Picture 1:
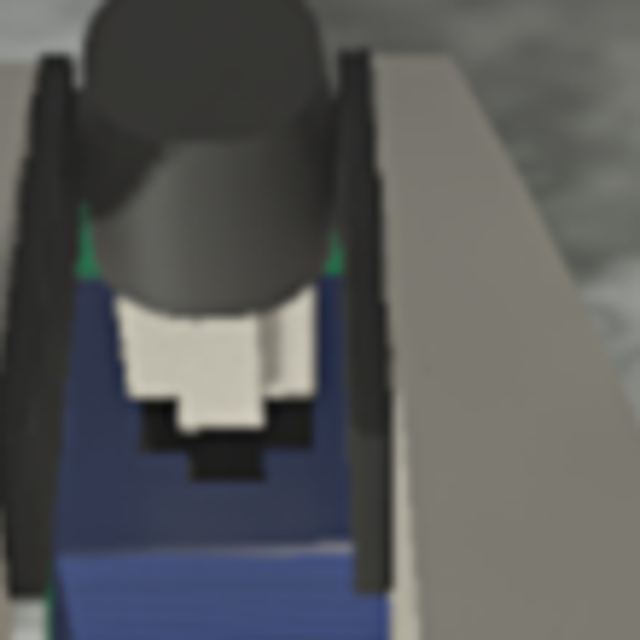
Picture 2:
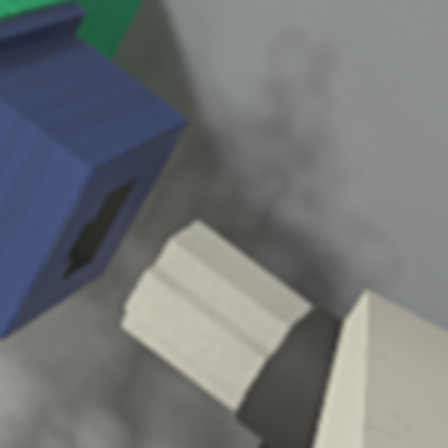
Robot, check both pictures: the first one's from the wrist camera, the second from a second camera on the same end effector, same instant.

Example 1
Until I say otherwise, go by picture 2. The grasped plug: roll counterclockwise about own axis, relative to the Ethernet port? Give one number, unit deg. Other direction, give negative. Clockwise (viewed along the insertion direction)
0
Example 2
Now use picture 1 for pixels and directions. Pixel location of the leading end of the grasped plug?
(221, 352)
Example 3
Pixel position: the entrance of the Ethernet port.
(226, 406)
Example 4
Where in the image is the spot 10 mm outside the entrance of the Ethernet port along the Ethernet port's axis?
(221, 332)
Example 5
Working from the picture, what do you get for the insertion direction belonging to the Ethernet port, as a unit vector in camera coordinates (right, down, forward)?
[0.01, 0.58, 0.82]
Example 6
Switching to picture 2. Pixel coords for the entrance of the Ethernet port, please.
(99, 229)
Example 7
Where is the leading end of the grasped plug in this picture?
(158, 272)
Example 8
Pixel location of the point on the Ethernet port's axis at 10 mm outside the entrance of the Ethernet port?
(177, 287)
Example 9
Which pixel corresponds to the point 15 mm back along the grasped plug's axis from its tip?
(275, 359)
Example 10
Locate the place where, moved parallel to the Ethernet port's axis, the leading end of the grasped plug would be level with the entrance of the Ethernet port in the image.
(100, 228)
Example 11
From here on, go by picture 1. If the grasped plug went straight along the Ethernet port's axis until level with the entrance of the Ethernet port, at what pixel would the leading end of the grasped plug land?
(225, 407)
